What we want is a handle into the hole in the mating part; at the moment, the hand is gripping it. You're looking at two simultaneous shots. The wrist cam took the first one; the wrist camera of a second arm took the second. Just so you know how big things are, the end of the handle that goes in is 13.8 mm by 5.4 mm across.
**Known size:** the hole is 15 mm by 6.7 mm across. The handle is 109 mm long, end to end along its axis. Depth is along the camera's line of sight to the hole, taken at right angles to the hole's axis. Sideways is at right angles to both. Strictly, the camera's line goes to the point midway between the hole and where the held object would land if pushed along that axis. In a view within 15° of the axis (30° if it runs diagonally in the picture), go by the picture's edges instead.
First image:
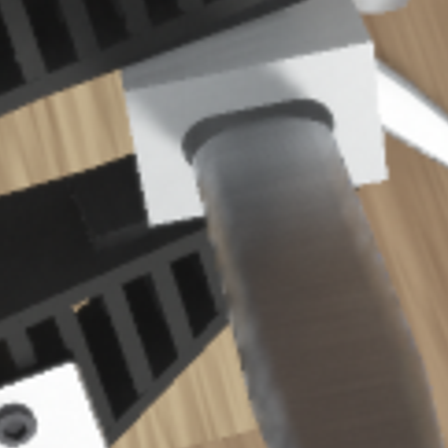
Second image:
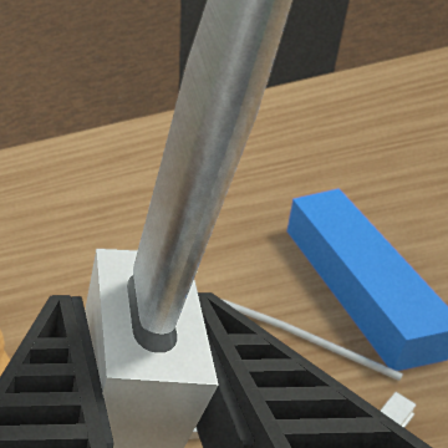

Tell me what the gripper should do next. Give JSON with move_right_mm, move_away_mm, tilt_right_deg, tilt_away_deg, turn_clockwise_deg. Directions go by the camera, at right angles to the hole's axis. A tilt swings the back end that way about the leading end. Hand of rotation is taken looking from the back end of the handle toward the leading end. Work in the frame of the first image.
{"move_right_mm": 0.0, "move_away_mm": 0.3, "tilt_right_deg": 0, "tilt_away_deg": 0, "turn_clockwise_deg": 0}
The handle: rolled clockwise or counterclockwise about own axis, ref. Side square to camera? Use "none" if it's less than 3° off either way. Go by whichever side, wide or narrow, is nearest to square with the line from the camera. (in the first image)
Clockwise
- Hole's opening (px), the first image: (258, 136)
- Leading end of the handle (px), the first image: (257, 134)
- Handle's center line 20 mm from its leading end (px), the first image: (292, 243)
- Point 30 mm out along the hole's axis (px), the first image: (313, 309)
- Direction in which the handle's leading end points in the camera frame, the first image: [-0.03, -0.55, 0.83]
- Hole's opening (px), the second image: (151, 310)
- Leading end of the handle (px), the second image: (149, 309)
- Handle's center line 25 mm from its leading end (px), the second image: (185, 196)
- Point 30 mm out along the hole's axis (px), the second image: (196, 168)
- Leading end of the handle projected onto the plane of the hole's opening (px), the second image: (149, 310)
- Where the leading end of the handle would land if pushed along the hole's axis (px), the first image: (257, 133)
